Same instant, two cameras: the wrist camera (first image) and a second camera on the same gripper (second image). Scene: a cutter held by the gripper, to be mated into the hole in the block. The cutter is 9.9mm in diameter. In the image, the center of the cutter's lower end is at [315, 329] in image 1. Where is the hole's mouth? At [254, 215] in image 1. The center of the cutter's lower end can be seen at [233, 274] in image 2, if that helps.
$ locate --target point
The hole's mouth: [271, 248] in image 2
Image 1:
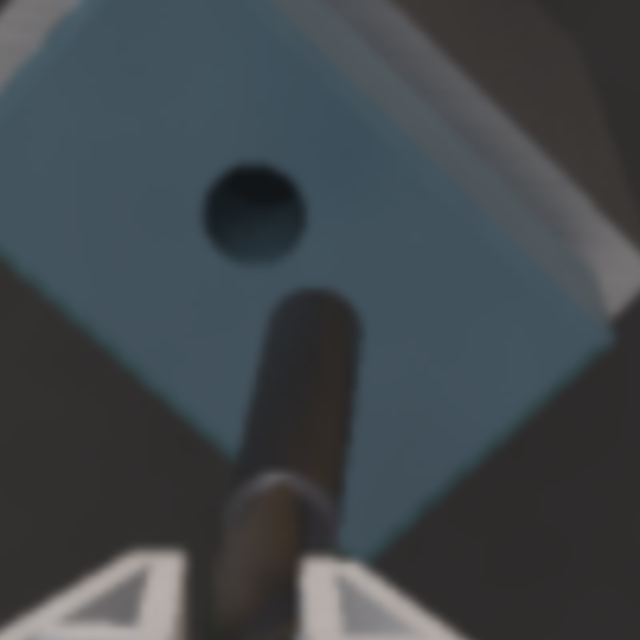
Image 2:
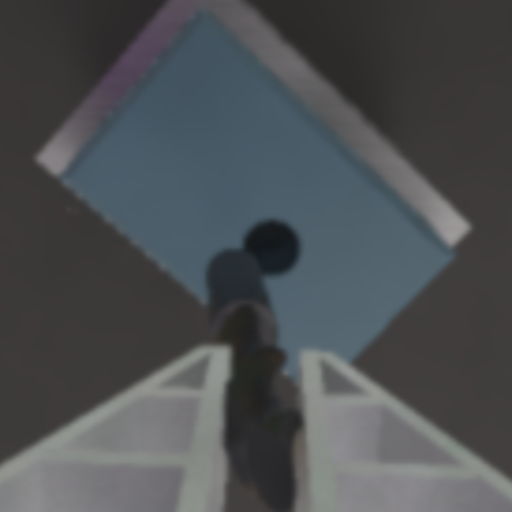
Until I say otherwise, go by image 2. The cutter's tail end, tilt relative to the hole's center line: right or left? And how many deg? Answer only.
Right, 2°
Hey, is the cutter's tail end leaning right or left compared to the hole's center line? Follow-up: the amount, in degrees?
Right, 2°
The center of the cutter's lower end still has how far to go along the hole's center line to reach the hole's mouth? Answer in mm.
29.6 mm
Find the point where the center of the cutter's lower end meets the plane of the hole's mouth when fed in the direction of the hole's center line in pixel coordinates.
[231, 236]
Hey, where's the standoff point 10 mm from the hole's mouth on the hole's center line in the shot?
[273, 260]
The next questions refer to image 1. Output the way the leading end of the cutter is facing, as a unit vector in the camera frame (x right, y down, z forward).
[0.09, -0.56, 0.82]
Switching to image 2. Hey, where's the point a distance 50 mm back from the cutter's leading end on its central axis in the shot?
[248, 350]
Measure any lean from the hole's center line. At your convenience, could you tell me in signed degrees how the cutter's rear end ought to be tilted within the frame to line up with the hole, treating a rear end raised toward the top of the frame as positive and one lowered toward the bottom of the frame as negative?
-3°
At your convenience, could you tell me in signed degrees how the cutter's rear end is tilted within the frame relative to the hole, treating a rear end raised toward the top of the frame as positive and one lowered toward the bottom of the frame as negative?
+3°
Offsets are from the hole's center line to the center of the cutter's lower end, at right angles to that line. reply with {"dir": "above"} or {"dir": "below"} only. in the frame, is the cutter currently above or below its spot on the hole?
{"dir": "above"}
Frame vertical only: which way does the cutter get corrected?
Toward the bottom
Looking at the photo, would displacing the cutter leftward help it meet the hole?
No
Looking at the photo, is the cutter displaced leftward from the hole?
Yes
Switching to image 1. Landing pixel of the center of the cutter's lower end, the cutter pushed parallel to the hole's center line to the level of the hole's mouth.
[325, 239]
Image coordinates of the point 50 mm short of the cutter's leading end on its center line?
[272, 577]
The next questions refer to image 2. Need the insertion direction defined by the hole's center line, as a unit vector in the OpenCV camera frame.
[-0.04, -0.39, 0.92]
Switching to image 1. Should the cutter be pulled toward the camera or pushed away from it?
pulled
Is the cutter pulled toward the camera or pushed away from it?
pushed
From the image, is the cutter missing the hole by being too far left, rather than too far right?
No
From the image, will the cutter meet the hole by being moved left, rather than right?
Yes
